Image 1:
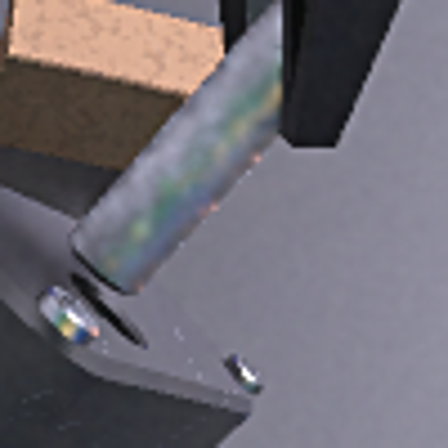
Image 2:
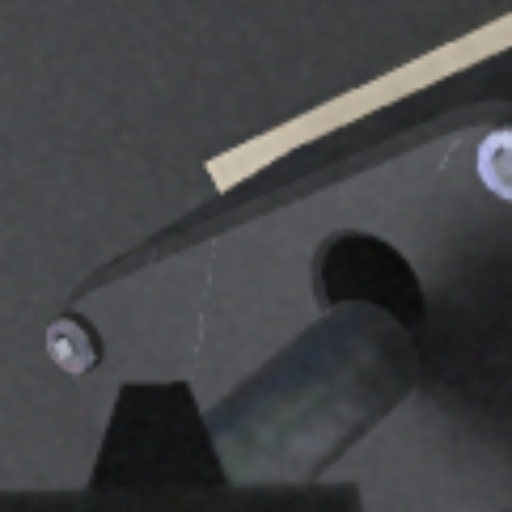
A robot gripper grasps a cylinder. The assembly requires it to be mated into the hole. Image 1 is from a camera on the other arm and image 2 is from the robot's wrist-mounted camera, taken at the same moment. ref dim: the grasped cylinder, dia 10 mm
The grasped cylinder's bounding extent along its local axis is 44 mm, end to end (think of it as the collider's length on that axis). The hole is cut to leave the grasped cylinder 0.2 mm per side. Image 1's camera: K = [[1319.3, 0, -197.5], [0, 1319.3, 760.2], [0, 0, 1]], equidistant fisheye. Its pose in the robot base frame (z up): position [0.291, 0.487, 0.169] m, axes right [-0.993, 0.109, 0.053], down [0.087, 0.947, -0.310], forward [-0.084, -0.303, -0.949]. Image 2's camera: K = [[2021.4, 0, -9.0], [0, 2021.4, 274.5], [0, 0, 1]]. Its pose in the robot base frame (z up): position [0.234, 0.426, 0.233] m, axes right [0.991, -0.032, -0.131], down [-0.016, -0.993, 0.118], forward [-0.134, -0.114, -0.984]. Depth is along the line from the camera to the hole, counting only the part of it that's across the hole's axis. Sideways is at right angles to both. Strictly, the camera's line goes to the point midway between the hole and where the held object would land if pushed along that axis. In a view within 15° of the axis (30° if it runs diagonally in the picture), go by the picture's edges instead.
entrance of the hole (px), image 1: [108, 309]
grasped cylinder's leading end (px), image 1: [98, 270]
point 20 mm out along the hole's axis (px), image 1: [234, 183]
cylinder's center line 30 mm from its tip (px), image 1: [275, 71]
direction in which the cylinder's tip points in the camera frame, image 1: [-0.55, 0.58, 0.60]
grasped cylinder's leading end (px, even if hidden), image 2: [373, 348]
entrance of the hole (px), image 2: [367, 293]
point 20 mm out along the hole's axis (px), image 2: [224, 395]
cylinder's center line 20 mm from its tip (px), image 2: [245, 457]
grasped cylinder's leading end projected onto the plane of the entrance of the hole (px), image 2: [386, 337]
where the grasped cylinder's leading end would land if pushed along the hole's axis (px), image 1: [86, 283]
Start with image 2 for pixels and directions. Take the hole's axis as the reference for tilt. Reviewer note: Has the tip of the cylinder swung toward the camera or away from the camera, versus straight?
The tip has swung 4° away from the camera.
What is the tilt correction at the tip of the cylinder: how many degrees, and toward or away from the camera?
4° toward the camera
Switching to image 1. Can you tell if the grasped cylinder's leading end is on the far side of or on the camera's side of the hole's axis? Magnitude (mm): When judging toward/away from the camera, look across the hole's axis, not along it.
far side, 2 mm
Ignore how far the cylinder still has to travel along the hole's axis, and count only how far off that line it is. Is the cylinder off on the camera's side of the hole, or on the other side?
the other side
